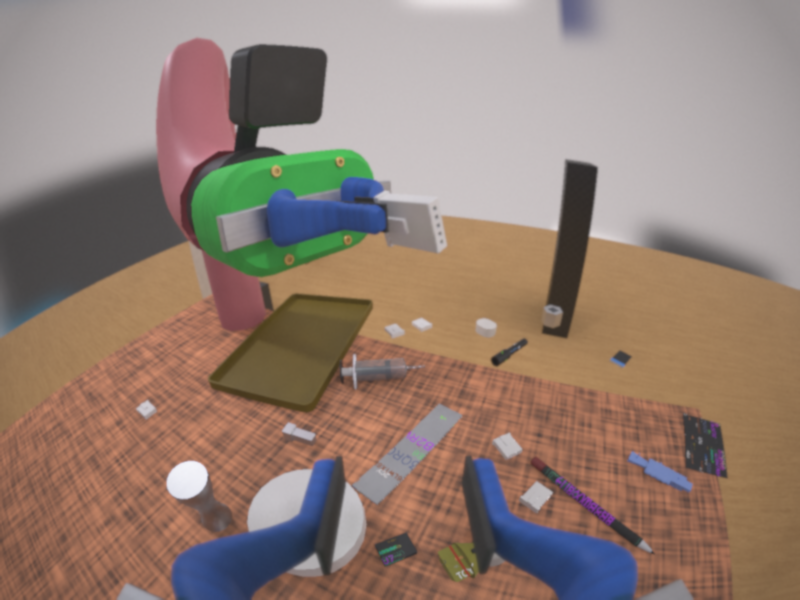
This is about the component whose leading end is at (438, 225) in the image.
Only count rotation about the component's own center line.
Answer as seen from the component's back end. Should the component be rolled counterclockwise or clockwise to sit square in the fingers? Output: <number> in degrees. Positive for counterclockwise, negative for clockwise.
15
